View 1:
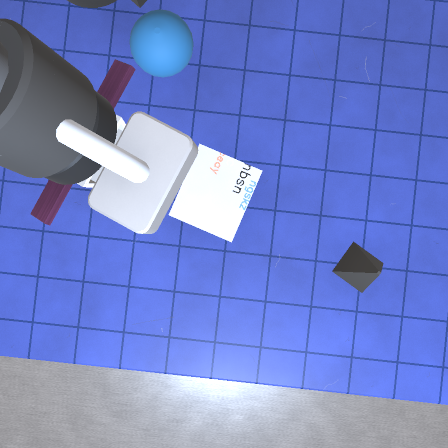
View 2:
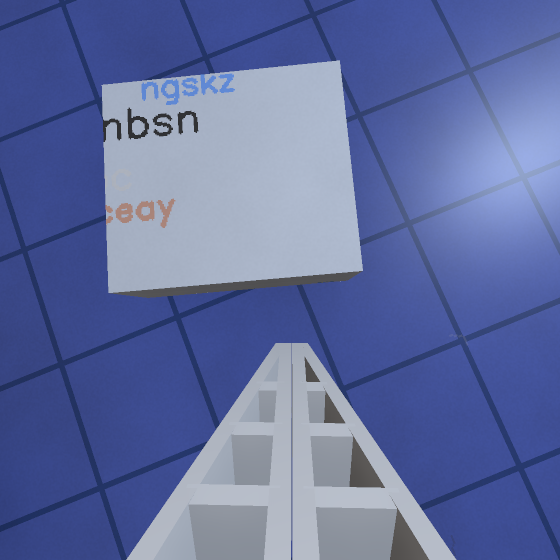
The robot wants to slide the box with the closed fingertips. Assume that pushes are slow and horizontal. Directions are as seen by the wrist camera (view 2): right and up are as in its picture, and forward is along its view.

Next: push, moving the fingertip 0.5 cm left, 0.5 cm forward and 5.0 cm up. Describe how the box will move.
It slides, and turns counterclockwise by about 20° (seen from above).

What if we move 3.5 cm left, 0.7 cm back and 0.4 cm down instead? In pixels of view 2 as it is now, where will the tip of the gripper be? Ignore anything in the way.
(151, 389)

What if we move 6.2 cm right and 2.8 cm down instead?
(520, 471)
